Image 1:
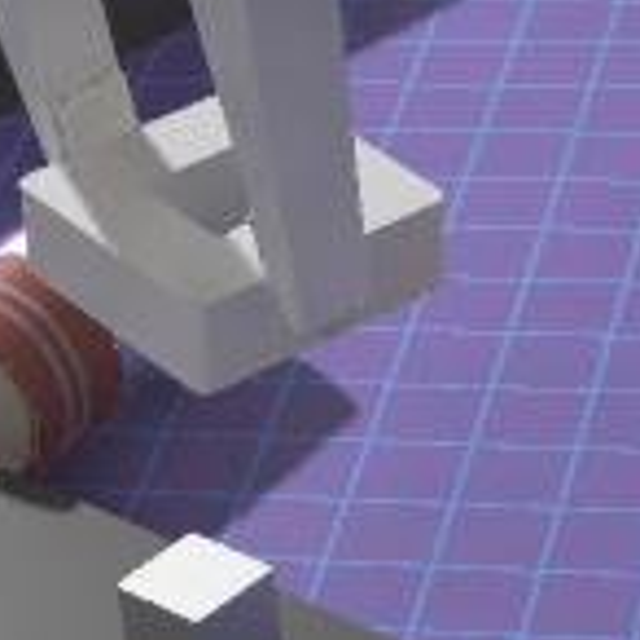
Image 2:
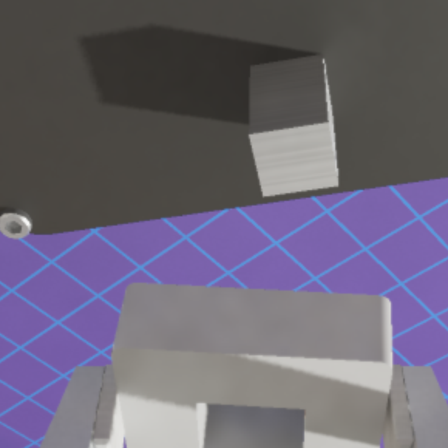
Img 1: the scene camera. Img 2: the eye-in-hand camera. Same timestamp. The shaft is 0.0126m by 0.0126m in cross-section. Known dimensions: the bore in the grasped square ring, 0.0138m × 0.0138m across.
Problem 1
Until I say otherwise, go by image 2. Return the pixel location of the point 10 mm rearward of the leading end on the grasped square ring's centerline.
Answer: (251, 431)
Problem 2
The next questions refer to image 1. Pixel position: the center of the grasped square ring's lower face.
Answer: (235, 276)
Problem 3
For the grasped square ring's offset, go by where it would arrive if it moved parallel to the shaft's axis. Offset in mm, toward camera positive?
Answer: 1.5 mm
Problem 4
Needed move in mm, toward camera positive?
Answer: -1.5 mm
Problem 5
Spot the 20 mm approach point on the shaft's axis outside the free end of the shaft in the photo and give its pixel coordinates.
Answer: (174, 427)
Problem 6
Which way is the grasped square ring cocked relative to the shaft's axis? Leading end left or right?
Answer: left
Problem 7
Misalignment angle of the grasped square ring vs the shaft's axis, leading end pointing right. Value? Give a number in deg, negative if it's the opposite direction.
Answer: -3
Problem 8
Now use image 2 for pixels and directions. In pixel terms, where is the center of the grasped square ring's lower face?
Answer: (257, 372)
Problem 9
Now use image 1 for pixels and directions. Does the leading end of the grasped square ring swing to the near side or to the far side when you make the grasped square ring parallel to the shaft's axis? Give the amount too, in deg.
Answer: 3° to the near side
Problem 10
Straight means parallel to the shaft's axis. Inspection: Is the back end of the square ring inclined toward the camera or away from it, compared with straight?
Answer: The back end is inclined 3° toward the camera.
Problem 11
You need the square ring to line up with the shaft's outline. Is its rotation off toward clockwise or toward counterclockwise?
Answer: It's off toward clockwise.
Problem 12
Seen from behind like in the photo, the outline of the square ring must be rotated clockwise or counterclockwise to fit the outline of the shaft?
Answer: counterclockwise
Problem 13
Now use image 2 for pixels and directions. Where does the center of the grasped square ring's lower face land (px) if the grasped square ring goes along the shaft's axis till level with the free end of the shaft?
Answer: (257, 192)
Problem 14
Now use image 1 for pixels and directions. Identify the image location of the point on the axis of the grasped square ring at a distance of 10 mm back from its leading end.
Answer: (230, 197)
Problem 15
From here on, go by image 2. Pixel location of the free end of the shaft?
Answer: (294, 160)
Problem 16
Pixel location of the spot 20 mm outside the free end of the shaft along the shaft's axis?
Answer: (298, 244)
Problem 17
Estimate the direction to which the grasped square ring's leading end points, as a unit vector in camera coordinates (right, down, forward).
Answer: [0.07, -0.75, 0.66]
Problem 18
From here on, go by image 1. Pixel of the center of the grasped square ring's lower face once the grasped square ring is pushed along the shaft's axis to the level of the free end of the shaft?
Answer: (271, 574)
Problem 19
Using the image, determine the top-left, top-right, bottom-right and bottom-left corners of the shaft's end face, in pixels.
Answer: (116, 585), (192, 532), (272, 568), (196, 621)
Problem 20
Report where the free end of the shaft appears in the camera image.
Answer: (194, 576)
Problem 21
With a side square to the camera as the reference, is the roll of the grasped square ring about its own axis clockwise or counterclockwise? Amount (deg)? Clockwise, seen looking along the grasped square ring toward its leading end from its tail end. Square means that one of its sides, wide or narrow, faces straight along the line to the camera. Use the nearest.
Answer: 35° counterclockwise
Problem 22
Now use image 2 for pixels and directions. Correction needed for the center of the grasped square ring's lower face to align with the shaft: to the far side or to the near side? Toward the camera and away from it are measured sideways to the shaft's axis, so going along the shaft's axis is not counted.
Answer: near side
